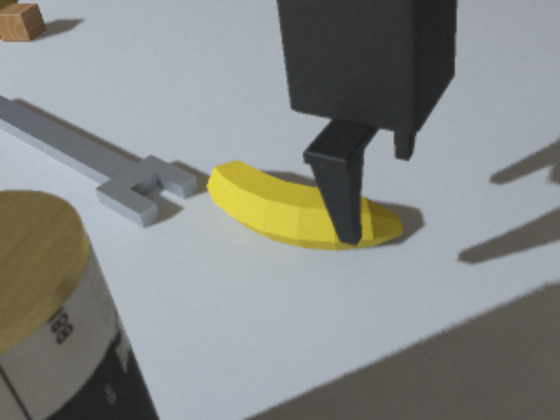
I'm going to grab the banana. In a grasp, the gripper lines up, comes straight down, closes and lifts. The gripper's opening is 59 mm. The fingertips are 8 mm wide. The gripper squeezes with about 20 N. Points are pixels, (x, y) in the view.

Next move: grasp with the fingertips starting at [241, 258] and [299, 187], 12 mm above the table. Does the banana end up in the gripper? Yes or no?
Yes
